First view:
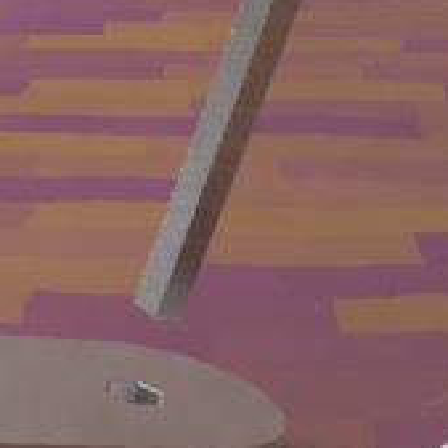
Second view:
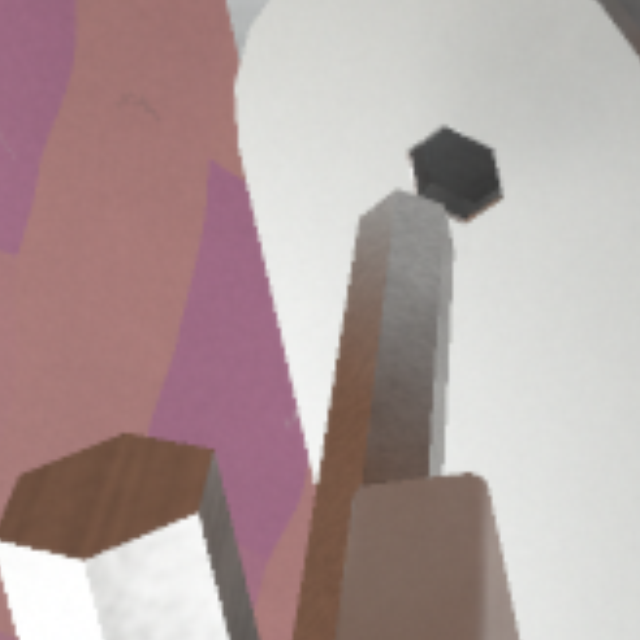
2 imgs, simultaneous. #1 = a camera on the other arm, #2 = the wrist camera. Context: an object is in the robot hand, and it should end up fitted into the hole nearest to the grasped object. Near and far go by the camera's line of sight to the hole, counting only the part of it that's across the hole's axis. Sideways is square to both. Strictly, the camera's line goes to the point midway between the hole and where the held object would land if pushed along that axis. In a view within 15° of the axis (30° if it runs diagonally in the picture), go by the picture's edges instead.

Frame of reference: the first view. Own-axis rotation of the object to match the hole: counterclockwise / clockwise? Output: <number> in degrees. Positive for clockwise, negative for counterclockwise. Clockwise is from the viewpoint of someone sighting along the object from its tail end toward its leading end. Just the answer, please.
0
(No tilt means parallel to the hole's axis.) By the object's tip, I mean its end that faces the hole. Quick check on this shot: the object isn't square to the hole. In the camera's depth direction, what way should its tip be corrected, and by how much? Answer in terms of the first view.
Toward the camera, 14°
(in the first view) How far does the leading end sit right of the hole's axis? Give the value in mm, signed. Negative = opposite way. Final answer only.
1
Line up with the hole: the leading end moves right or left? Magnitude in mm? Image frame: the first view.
1 mm left
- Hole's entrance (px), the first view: (134, 392)
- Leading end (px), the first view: (158, 305)
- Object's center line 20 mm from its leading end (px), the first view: (222, 134)
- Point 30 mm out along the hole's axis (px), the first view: (195, 103)
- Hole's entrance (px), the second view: (454, 174)
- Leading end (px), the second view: (406, 231)
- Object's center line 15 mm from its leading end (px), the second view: (394, 356)
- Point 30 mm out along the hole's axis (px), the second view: (273, 433)
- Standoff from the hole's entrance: 9 mm
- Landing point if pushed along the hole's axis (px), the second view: (453, 165)
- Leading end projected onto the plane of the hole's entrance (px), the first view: (140, 392)
